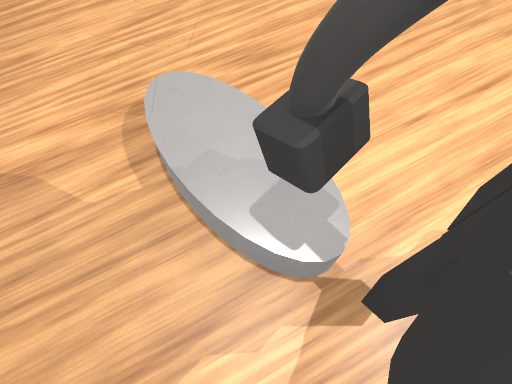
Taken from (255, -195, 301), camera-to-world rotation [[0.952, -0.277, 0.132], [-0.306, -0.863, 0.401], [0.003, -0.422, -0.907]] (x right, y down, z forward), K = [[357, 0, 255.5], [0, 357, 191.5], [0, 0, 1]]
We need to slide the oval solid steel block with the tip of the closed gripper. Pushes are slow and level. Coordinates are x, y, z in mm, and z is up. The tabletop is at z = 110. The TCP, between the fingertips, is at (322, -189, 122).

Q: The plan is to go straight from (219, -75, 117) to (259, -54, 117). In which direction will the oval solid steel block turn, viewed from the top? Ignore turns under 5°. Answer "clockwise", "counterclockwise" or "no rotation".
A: clockwise
